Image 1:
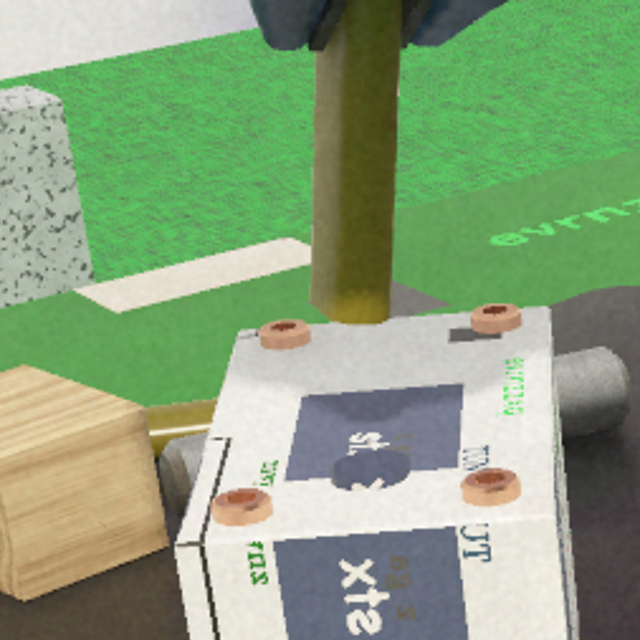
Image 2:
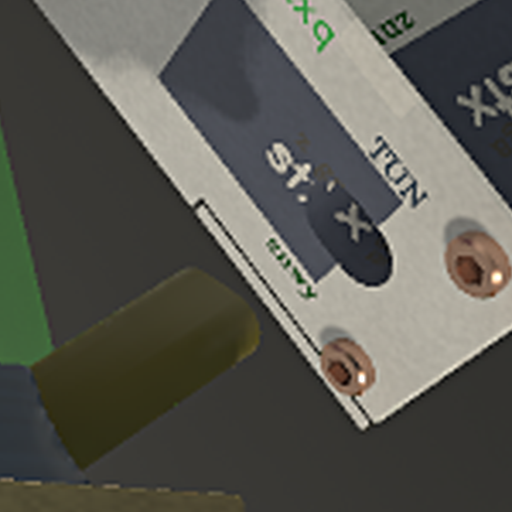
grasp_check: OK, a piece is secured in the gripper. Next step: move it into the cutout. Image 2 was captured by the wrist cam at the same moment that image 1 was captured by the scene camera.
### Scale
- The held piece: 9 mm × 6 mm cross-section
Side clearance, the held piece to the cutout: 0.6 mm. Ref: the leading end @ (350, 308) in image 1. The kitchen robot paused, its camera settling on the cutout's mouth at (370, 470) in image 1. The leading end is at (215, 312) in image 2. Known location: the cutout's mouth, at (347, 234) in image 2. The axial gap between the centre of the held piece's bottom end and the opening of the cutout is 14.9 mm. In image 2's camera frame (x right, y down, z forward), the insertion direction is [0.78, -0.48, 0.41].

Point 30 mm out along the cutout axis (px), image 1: (327, 137)
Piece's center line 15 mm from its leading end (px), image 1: (355, 138)
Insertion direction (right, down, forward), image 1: [0.06, 0.86, 0.51]
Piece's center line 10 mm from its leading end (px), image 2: (132, 366)
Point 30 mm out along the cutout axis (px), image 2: (78, 411)
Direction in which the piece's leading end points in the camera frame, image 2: [0.71, -0.44, 0.55]
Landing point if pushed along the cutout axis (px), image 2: (343, 228)
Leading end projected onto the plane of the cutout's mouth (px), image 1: (371, 467)

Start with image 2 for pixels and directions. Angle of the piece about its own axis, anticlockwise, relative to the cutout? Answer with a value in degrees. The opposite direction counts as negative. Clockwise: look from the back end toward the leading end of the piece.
23.9

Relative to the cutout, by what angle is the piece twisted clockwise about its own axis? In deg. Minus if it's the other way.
-23.9

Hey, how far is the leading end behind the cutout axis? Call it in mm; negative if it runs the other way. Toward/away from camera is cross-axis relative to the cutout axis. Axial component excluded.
0.1

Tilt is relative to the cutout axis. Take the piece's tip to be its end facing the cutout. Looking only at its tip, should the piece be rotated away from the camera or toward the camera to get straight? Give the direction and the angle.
Toward the camera, 9.1°

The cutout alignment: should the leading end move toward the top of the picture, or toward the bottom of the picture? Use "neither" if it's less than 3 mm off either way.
neither

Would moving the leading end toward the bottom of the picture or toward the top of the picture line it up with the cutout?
Down
